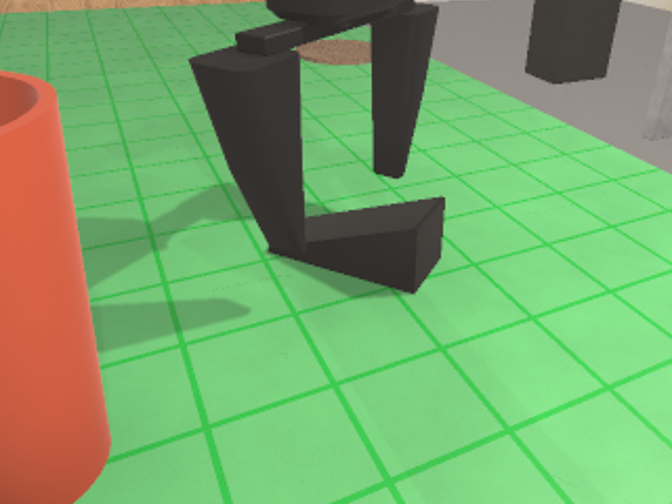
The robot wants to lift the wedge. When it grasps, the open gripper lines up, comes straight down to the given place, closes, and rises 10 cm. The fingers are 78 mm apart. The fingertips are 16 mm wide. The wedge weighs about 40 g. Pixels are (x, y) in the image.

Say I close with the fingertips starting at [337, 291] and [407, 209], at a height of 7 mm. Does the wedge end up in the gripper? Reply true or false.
true
